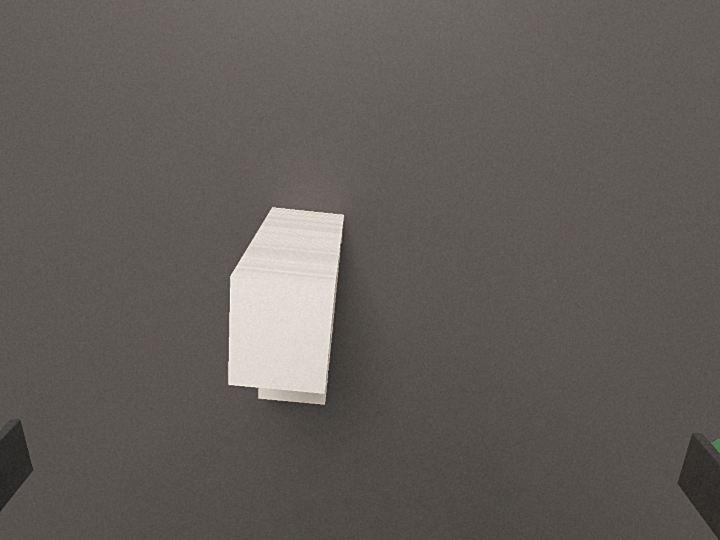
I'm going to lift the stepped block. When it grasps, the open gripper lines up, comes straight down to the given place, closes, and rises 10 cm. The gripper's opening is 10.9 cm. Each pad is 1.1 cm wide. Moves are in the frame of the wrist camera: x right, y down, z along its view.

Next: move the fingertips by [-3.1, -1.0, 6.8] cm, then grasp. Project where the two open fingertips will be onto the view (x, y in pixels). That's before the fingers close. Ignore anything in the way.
[65, 335] and [437, 343]

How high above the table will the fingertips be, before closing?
4.3 cm

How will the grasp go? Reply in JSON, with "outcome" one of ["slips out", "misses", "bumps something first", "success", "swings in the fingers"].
{"outcome": "success"}
